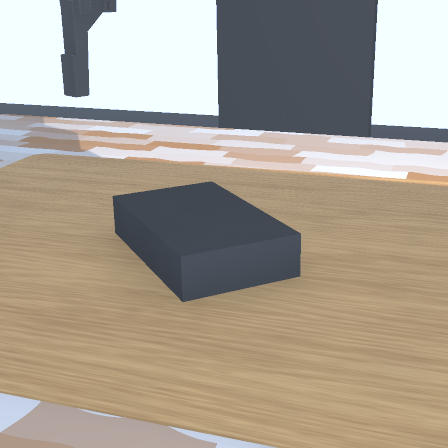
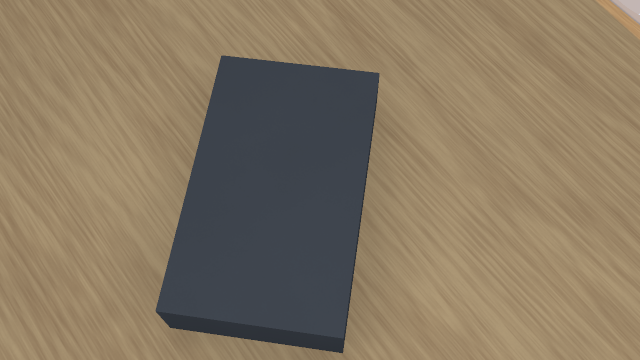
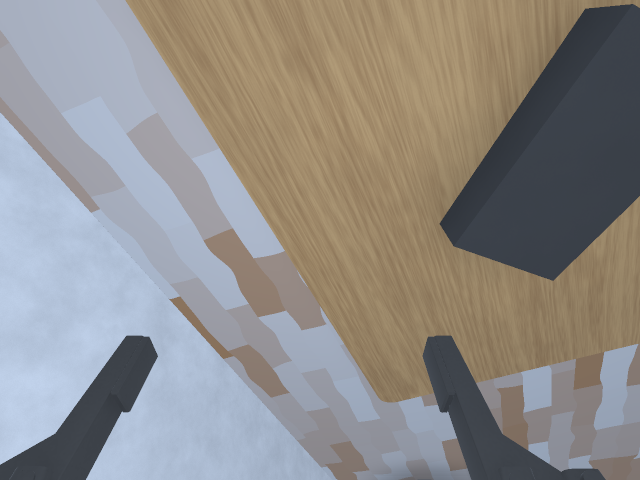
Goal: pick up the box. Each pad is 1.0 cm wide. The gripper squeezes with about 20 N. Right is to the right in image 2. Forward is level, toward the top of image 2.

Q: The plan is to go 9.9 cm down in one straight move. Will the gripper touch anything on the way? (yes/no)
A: no
